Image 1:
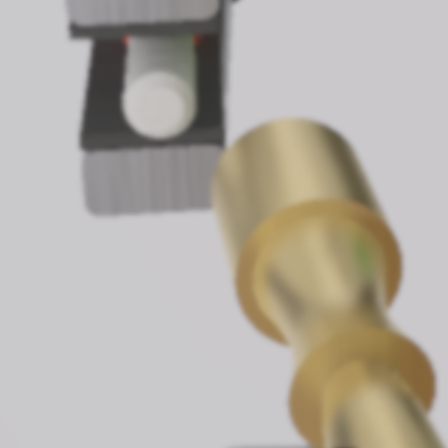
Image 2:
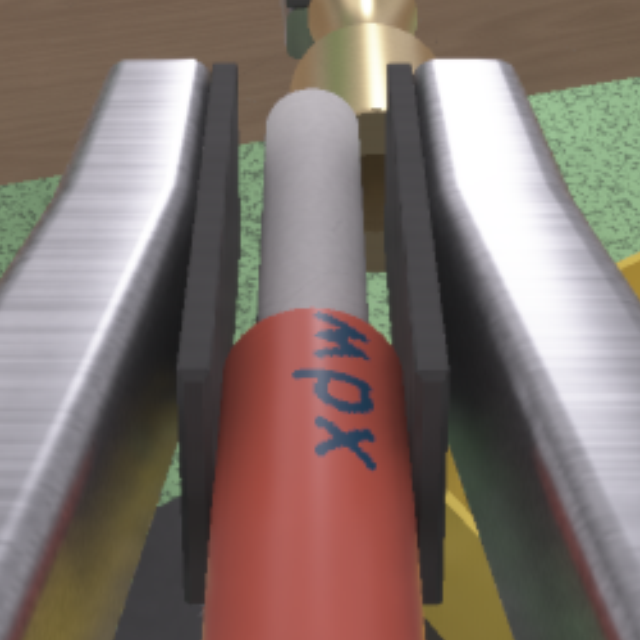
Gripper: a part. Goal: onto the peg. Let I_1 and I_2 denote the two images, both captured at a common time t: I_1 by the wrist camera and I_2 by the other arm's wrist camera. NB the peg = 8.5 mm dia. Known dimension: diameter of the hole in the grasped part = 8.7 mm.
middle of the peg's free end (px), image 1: x=159, y=109
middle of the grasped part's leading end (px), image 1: x=288, y=187
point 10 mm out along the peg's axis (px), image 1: x=158, y=143
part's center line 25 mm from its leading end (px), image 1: x=324, y=288
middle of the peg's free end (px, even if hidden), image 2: x=312, y=121
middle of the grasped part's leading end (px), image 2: x=376, y=193
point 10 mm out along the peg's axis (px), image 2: x=311, y=67
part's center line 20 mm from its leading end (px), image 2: x=369, y=105
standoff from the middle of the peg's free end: 10.4 mm
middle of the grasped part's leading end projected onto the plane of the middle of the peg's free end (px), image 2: x=380, y=257
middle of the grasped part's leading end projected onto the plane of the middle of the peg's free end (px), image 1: x=283, y=151
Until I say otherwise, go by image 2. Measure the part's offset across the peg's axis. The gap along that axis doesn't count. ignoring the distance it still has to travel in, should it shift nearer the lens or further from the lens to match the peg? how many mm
nearer the lens, 14.9 mm
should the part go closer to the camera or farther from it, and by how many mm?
closer to the camera, 14.9 mm
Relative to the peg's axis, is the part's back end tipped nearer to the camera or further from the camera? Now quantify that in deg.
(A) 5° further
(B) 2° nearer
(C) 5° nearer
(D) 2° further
A
